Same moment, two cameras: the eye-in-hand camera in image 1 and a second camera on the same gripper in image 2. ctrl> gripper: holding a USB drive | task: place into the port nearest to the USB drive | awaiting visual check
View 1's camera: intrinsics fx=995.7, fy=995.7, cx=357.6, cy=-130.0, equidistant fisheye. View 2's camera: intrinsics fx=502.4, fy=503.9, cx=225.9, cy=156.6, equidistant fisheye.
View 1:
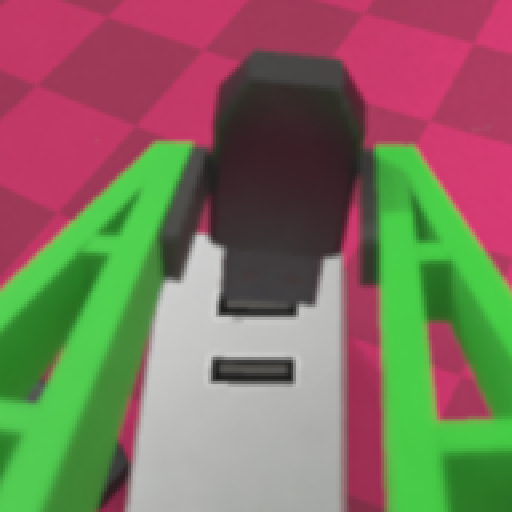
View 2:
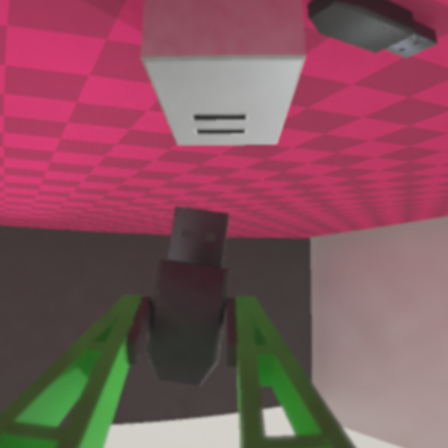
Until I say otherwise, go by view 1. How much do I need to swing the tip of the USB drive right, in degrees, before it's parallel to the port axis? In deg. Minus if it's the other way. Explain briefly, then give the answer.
Tip at (268, 289)
30 mm back along its center line: (289, 125)
If it were straight, that would be at (249, 123)
The difference has a component of 38.8 px right
At about 9.55 px/mm, that's 38.8 / 9.55 = 4.1 mm
Its back end leans asin(4.1 / 30) = 8° that way, so its tip points left
Answer: 8

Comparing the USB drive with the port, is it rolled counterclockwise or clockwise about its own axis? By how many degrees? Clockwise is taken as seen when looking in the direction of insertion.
clockwise, 1°

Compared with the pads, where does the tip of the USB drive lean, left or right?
left

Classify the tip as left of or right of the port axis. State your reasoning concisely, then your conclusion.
Tip at (268, 289), port at (252, 371)
Gap along the axis ≈ 21.7 mm
Pushed straight in, it lands at (279, 375)
Its miss has a component of 26.2 px right
Scale that way ≈ 7.07 px/mm
Offset = 26.2 / 7.07 = 3.7 mm
Answer: right

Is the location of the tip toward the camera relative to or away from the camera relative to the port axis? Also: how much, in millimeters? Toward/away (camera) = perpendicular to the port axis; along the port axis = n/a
toward, 1.2 mm

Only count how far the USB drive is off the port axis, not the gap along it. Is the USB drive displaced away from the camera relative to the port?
No

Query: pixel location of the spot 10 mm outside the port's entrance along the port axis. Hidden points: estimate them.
(246, 334)

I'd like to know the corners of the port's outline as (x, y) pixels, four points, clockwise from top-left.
(211, 356), (296, 358), (295, 386), (208, 384)

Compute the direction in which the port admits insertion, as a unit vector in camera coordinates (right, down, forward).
[0.01, 0.86, 0.51]

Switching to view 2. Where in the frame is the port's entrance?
(219, 117)

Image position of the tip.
(202, 210)

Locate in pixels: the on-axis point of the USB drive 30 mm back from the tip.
(184, 345)

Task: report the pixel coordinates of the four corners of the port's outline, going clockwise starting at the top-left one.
(192, 114), (246, 113), (246, 119), (194, 120)

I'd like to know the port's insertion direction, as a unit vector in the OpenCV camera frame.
[-0.01, -0.97, 0.23]

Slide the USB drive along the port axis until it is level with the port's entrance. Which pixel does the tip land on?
(202, 116)
